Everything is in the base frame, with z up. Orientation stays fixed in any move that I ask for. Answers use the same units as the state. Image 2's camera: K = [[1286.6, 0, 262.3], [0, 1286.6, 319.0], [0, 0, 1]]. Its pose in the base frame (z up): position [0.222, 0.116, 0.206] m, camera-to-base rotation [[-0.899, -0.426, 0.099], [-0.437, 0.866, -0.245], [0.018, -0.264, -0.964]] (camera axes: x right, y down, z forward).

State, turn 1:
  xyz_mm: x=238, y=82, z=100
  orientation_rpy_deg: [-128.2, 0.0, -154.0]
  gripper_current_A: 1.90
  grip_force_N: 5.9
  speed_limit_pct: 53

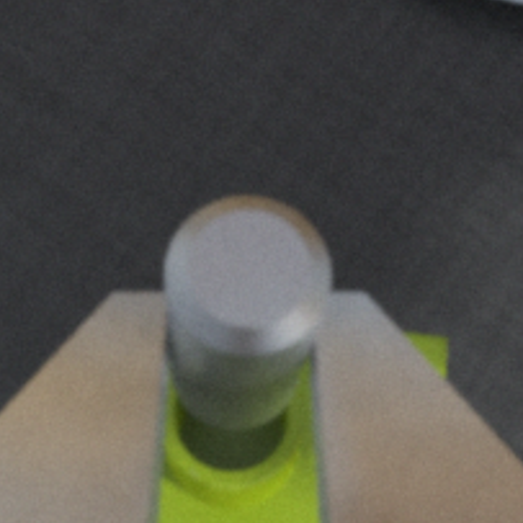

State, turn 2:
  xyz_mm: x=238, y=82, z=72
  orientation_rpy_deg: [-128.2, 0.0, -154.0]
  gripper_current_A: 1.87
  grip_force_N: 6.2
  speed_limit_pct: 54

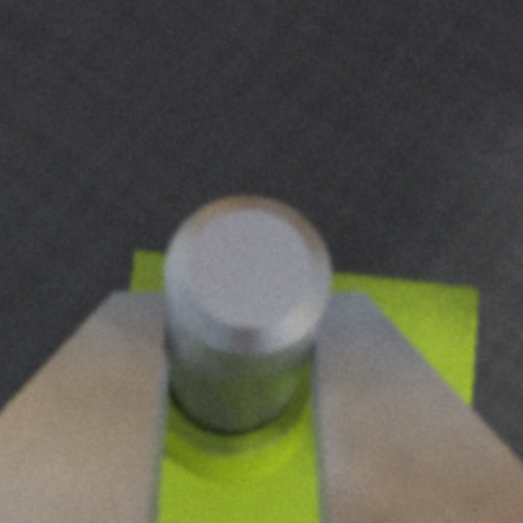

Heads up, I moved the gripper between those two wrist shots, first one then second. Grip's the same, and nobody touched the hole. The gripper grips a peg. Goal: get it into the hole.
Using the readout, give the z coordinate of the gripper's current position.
72
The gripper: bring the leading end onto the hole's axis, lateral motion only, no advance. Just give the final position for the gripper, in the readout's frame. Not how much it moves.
x=239, y=82, z=72
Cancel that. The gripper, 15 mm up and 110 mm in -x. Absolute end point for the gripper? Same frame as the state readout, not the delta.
x=128, y=82, z=87
